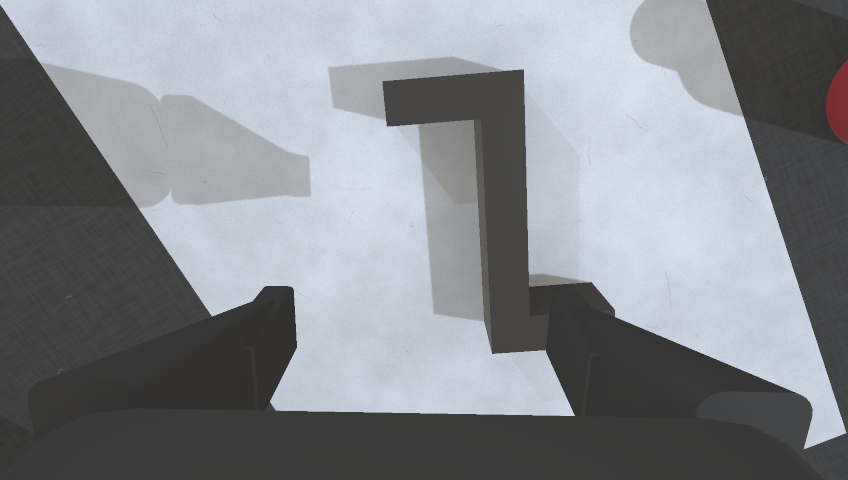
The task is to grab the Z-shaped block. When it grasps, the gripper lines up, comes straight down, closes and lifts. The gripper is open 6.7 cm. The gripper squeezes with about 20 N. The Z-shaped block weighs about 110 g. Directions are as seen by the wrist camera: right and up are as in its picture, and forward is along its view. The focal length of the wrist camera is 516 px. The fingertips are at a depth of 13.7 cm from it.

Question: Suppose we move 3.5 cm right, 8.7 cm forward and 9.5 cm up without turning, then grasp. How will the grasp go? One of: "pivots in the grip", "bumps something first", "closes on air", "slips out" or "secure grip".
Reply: bumps something first

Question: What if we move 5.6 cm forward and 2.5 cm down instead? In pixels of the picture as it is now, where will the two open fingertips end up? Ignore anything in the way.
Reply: (333, 362) and (511, 365)

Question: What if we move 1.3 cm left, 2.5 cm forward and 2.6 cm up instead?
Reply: (272, 223) and (485, 227)
